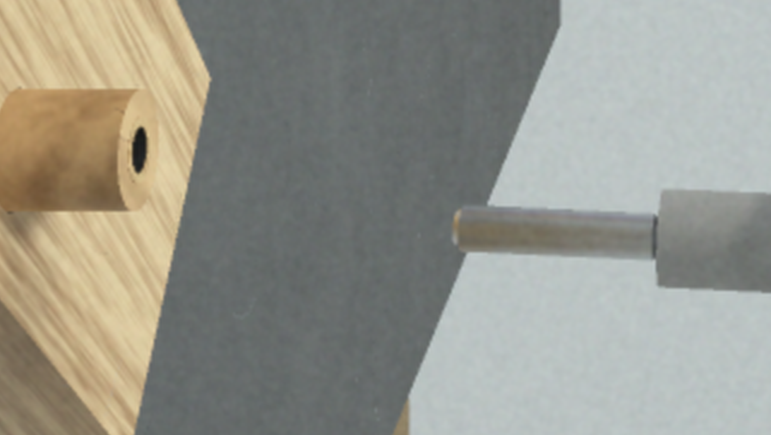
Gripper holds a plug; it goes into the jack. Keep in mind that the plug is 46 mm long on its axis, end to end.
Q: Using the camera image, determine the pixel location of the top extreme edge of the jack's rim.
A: (140, 125)
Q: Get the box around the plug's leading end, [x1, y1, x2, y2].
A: [452, 211, 459, 244]
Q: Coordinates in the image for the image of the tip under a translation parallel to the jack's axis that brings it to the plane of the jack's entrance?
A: (95, 227)
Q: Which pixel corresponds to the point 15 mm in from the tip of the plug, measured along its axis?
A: (626, 235)
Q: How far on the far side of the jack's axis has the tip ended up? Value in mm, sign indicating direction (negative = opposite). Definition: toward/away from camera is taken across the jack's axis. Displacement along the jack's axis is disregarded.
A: -9.9
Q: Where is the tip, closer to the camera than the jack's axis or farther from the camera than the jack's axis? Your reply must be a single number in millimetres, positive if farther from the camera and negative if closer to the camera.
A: -9.9
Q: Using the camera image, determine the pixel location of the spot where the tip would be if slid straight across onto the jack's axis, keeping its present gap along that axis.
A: (472, 149)
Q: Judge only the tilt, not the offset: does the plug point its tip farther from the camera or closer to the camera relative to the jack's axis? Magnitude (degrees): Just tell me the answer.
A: 4.3° farther
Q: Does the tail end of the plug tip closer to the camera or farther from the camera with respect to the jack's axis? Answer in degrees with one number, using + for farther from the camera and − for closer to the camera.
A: -4.3
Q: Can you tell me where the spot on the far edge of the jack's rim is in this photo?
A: (146, 150)
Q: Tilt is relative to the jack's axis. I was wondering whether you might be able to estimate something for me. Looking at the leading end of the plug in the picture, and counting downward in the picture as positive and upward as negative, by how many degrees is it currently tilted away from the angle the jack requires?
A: -2.5°
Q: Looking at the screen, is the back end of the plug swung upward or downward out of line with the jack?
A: downward
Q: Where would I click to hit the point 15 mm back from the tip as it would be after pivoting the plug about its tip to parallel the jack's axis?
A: (627, 227)
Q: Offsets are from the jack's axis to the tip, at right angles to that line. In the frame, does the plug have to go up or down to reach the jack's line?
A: It has to go up in the frame.
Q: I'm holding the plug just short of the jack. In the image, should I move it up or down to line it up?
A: up
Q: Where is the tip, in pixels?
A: (456, 227)
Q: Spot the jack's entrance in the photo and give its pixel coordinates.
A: (139, 149)
